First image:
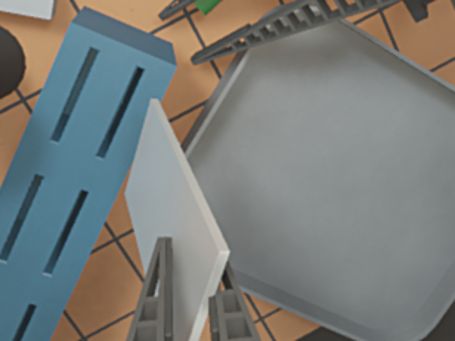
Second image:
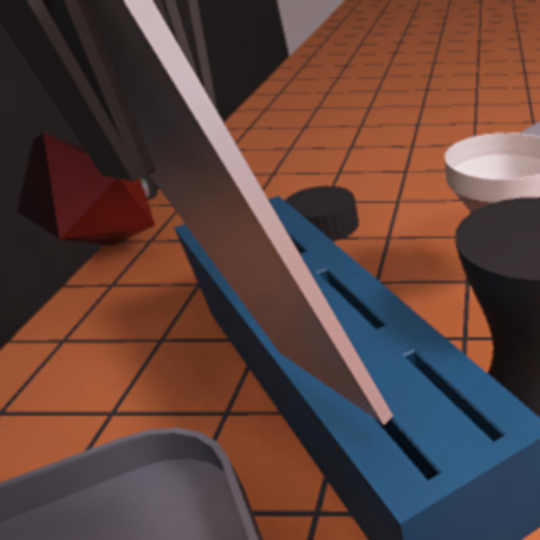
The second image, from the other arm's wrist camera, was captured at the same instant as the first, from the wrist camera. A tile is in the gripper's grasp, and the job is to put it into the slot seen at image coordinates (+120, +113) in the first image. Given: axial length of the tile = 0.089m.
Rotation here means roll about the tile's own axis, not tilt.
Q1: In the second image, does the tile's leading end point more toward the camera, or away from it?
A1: Away
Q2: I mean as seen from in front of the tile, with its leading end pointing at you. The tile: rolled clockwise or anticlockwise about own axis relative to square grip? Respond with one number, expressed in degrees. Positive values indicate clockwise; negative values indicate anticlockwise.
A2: -18.0
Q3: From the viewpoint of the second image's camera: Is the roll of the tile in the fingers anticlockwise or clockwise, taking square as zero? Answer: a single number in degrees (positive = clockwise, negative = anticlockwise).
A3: +18.0
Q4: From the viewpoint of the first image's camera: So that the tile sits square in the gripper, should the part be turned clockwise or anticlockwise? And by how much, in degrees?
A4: Anticlockwise, 18.0°
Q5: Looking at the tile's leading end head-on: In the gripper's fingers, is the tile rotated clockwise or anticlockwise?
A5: Anticlockwise
